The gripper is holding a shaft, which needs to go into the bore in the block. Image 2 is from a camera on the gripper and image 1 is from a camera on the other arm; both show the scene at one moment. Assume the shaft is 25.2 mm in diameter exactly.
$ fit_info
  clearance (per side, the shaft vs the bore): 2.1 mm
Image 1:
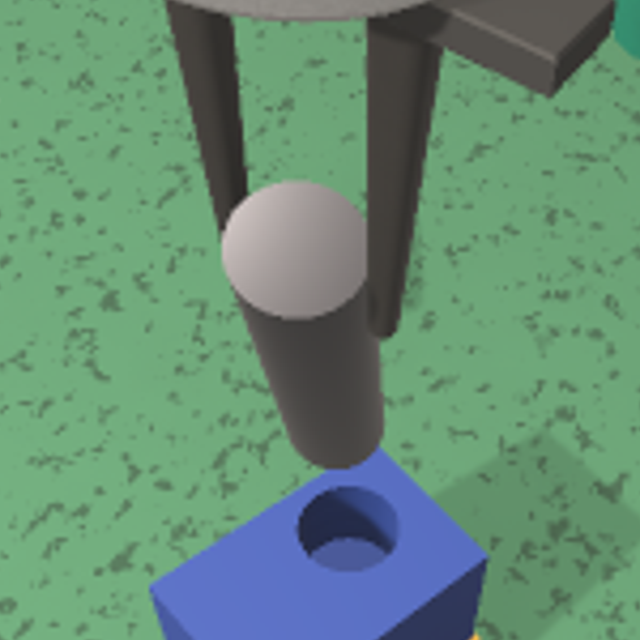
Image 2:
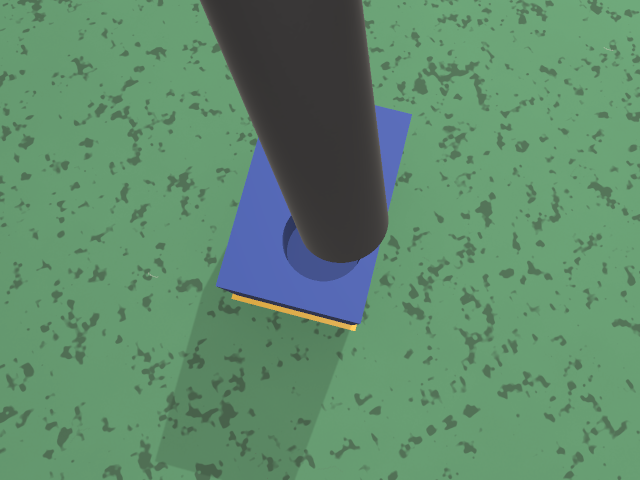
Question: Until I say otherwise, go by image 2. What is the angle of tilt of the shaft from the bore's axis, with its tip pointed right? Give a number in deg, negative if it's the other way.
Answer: +9
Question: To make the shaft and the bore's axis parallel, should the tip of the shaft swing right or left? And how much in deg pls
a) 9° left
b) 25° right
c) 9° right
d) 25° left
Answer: a
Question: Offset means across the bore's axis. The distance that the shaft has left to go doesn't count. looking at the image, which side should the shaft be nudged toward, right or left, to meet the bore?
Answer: left
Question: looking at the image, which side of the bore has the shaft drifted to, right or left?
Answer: right
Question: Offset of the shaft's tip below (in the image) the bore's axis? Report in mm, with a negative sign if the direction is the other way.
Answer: +2
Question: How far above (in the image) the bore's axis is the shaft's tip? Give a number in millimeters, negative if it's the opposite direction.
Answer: -2
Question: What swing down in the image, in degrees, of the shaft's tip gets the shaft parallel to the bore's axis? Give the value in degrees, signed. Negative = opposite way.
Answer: -18
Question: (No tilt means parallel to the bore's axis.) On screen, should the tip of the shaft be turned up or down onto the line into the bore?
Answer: up
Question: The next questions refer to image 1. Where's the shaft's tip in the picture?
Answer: (336, 423)
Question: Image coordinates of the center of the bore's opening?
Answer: (348, 528)
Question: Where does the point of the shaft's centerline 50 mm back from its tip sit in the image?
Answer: (321, 355)
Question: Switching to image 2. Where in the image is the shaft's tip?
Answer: (343, 221)
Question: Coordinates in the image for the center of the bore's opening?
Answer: (323, 240)
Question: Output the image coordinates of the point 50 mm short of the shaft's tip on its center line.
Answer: (311, 105)
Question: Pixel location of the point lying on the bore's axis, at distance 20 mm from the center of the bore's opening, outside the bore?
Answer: (323, 230)
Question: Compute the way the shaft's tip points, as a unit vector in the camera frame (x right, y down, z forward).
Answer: [0.16, 0.45, 0.88]
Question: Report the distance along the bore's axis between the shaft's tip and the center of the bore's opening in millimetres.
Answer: 45 mm
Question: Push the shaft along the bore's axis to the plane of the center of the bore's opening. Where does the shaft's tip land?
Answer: (338, 245)
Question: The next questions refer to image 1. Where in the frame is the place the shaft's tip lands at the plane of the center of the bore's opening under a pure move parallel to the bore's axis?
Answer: (337, 515)
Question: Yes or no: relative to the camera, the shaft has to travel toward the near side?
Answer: Yes
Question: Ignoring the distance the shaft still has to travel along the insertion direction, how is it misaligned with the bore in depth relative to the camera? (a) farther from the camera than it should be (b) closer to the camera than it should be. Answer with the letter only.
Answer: a
